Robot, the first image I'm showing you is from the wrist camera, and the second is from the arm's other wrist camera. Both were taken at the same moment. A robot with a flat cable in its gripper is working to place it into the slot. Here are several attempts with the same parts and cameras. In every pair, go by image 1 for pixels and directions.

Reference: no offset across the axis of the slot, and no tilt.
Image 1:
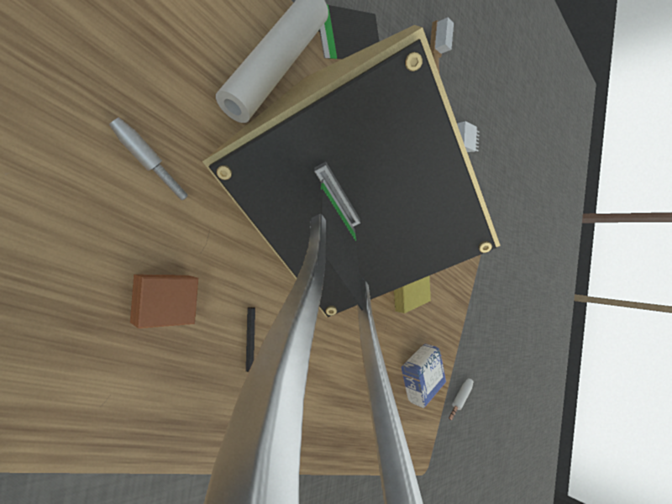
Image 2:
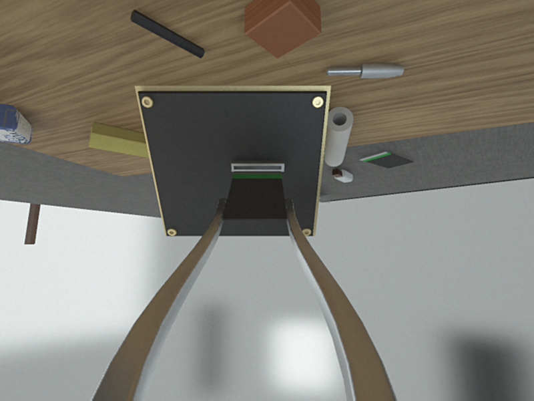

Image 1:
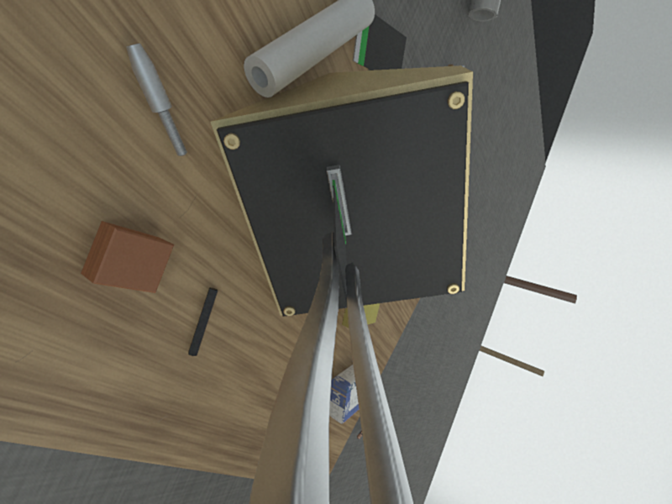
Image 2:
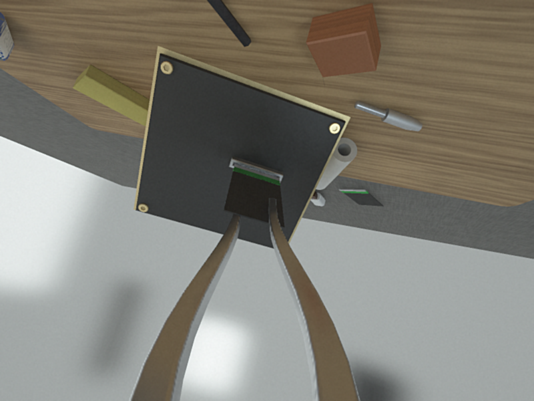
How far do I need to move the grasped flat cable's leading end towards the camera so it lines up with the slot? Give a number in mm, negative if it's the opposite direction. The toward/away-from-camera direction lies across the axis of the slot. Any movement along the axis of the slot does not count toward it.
-0.4
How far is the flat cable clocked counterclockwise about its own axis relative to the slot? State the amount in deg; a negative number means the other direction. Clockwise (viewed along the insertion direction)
0
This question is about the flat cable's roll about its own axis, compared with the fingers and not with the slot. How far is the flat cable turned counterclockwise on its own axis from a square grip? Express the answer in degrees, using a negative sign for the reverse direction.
-19
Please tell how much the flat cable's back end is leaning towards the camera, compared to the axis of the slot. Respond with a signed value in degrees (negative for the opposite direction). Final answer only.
0
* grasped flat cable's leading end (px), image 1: (339, 205)
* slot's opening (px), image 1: (339, 204)
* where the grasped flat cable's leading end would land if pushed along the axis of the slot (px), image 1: (338, 204)
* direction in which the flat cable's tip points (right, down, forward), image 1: [-0.01, -0.57, 0.82]
